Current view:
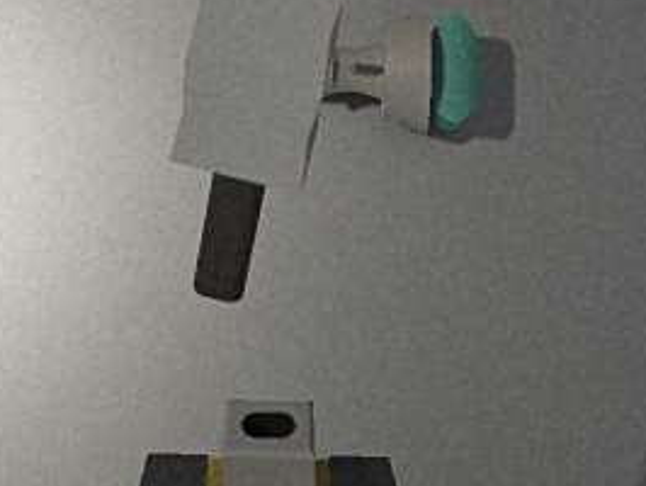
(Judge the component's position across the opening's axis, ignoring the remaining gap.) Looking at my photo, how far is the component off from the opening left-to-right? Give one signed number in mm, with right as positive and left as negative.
-4.1 mm

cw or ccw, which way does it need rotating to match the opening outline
ccw

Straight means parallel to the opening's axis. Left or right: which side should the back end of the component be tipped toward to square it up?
Left

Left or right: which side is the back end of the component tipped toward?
Right

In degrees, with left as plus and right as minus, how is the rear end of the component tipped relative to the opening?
-10°

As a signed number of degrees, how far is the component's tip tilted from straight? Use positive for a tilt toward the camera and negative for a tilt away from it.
+3°

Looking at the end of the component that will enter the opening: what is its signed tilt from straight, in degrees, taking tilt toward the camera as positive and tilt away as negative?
3°

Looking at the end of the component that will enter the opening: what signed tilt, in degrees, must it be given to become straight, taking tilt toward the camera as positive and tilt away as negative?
-3°
